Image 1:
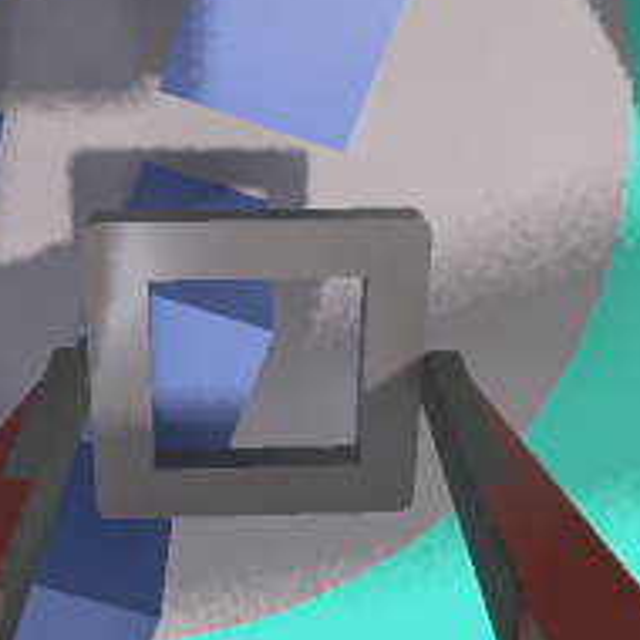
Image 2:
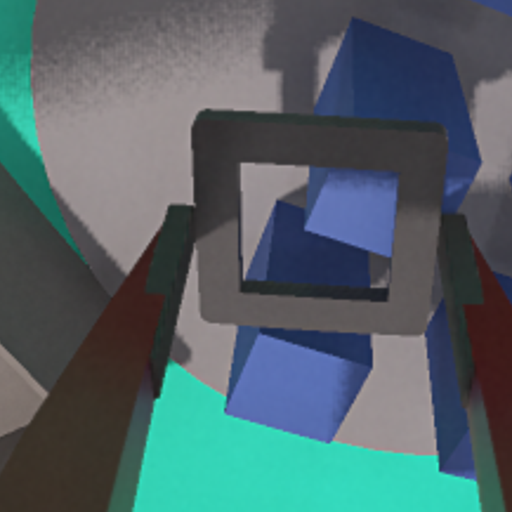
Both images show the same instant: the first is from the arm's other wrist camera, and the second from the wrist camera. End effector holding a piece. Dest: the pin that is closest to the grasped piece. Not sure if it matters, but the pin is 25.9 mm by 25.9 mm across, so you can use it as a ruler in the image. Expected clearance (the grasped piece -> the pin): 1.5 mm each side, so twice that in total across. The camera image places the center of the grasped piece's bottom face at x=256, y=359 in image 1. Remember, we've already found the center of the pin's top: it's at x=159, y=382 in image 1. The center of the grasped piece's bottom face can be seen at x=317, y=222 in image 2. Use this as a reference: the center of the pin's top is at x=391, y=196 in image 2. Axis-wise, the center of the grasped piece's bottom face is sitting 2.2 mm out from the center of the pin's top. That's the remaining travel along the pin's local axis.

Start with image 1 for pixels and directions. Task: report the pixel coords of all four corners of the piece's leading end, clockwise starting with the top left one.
x=85, y=210, x=425, y=206, x=406, y=490, x=101, y=498
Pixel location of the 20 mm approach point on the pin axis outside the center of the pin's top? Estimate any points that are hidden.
x=143, y=469
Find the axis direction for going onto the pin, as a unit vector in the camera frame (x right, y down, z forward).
[-0.01, -0.30, 0.95]
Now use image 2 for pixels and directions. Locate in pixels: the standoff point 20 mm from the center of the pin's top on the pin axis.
x=396, y=256
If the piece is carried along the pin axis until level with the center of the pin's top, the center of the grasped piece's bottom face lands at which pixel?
x=317, y=216
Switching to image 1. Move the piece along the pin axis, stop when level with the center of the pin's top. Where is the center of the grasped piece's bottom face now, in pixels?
x=256, y=351
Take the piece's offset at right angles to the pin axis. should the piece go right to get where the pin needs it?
no
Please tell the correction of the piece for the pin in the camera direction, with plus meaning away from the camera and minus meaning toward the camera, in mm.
+6.2 mm
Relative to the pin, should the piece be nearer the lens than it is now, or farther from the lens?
Farther
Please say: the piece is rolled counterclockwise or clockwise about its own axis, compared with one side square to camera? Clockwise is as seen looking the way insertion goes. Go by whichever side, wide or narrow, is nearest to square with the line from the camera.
clockwise
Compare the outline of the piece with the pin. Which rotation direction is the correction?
Clockwise
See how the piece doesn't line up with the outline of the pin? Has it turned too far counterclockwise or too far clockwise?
counterclockwise
